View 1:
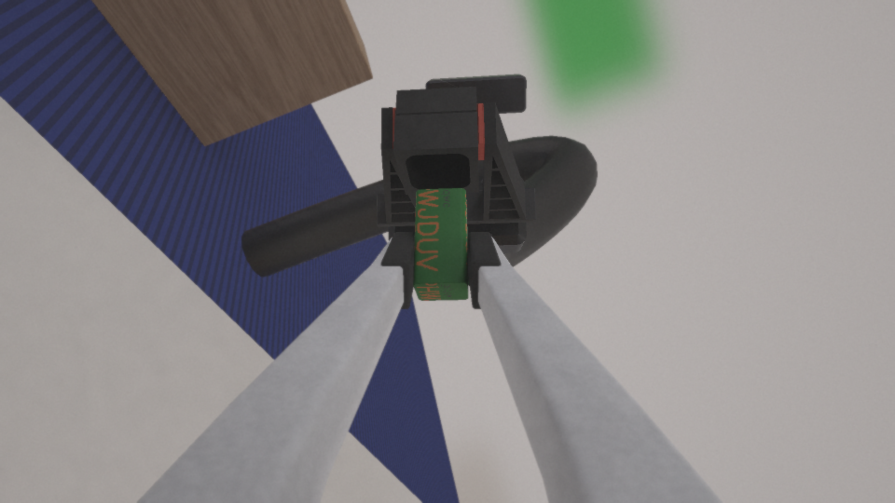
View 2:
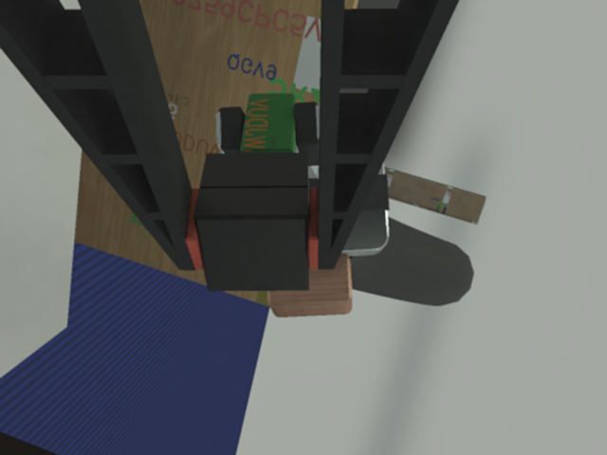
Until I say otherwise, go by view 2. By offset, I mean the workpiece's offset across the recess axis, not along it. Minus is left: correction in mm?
-1.5 mm
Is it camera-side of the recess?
No.
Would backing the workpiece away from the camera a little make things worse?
Yes
